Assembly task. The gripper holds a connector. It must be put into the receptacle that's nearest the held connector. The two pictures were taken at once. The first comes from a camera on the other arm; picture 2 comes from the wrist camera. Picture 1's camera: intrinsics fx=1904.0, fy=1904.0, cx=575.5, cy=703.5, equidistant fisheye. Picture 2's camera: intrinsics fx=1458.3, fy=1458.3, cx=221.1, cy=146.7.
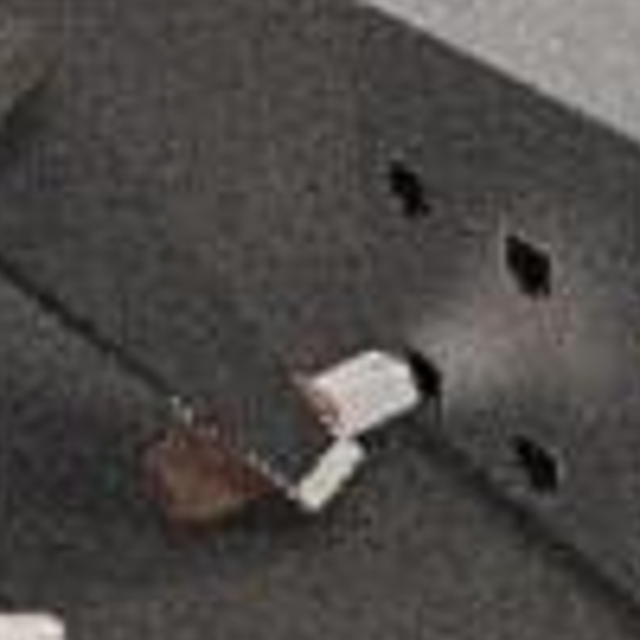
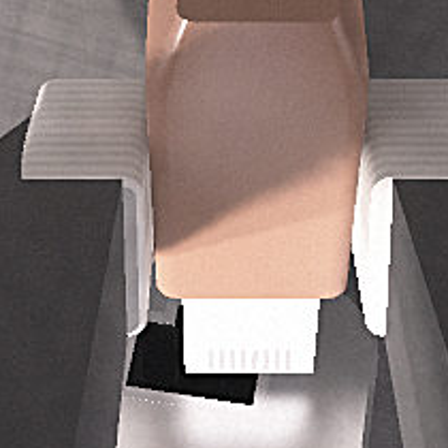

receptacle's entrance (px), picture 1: (423, 373)
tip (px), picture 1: (396, 375)
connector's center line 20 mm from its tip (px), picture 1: (295, 424)
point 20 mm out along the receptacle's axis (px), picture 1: (318, 411)
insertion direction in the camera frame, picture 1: [0.83, -0.38, 0.41]
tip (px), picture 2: (248, 342)
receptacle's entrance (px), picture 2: (195, 362)
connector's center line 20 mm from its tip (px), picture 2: (251, 210)
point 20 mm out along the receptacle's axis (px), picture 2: (196, 255)
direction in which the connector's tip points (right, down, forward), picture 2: [0.00, 0.65, 0.76]
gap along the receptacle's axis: 3 mm
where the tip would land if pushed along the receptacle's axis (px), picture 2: (247, 355)
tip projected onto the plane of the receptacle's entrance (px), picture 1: (410, 370)
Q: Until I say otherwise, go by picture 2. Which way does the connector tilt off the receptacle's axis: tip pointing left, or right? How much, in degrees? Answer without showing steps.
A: 1° right
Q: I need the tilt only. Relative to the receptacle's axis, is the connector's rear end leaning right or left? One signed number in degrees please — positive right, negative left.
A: -1
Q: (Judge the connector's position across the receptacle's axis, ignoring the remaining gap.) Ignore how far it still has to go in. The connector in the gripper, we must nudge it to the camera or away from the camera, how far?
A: To the camera, 1 mm.
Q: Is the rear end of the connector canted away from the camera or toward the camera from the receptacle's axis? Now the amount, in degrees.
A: 6° away
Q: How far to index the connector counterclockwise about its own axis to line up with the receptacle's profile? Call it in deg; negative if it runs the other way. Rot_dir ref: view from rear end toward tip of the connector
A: -9
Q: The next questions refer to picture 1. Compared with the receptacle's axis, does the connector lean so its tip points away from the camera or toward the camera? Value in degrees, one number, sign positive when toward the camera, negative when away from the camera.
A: +1
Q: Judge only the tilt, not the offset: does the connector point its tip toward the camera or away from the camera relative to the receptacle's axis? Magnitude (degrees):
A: 1° toward
